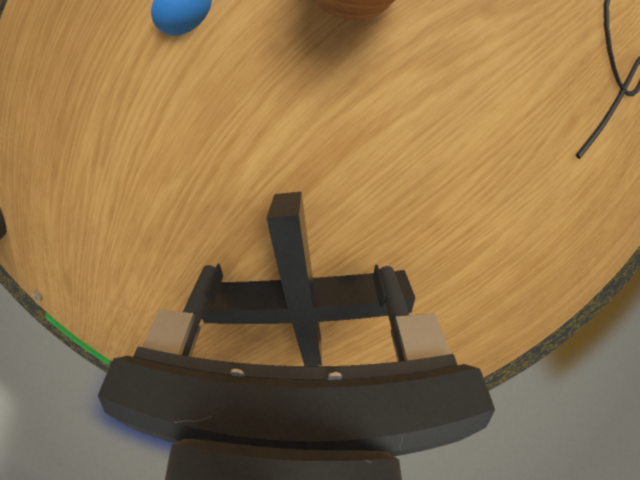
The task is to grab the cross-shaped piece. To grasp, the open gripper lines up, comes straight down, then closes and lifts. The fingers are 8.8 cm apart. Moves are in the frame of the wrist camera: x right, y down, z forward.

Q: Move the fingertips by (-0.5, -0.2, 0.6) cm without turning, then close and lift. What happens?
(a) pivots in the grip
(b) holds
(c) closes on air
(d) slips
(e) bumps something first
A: c

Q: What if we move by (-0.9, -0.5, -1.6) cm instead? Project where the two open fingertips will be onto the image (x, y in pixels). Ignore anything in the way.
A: (195, 262) and (362, 264)

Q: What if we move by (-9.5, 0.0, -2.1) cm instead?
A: (92, 266) and (198, 273)

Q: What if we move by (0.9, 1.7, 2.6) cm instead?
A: (249, 290) and (377, 290)

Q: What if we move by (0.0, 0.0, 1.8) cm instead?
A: (232, 266) and (367, 267)

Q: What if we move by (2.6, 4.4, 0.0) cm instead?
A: (266, 342) and (410, 338)

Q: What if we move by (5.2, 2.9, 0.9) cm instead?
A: (310, 316) and (442, 310)
